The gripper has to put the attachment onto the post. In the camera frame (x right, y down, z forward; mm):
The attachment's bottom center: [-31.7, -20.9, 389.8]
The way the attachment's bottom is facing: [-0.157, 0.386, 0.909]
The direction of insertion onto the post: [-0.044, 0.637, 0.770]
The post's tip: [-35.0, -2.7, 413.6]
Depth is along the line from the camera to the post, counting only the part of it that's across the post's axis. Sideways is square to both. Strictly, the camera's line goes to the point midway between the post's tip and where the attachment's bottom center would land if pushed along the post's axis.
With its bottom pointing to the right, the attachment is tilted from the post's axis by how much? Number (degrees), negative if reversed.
-5
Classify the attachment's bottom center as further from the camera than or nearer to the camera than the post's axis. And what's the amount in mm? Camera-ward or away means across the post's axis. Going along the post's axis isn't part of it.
nearer, 1.3 mm
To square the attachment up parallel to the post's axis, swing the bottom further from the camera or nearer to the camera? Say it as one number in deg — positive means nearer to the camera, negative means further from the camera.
17
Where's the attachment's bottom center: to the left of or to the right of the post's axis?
right
